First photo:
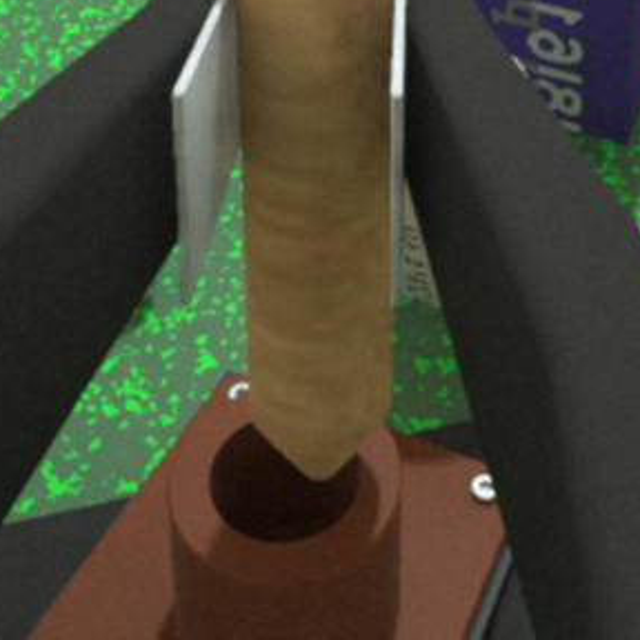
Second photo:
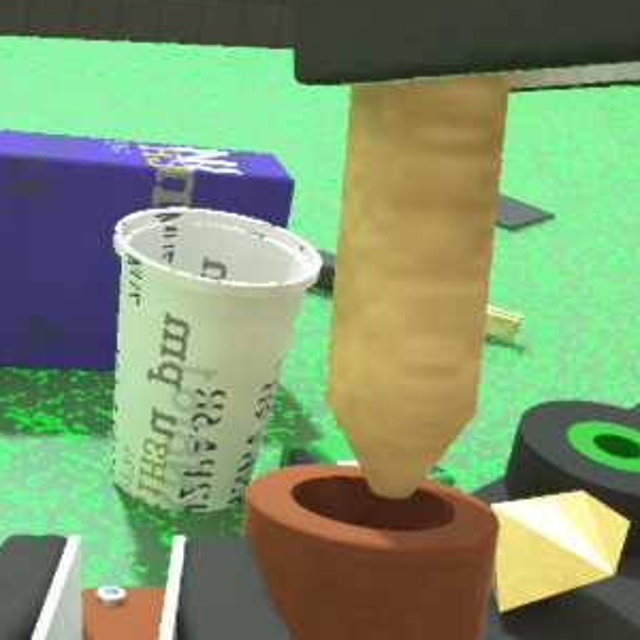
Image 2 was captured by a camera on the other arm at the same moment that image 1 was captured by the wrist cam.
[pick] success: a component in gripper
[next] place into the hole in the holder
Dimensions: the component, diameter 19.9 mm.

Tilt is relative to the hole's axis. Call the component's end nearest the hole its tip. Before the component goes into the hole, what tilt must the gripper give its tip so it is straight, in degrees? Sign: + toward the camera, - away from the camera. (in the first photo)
-3°

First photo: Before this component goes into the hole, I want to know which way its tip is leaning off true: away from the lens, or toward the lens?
Toward the lens

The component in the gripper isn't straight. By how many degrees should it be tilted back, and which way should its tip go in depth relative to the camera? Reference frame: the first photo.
3°, tip away from the camera

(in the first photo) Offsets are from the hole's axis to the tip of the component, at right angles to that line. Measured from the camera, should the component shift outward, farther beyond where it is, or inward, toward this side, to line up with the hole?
Inward

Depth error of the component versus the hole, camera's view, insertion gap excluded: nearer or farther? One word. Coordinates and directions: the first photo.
farther

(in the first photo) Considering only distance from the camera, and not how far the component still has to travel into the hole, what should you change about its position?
Move it closer to the camera

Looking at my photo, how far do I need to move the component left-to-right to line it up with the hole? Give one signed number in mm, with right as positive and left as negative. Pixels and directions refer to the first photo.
-4.9 mm
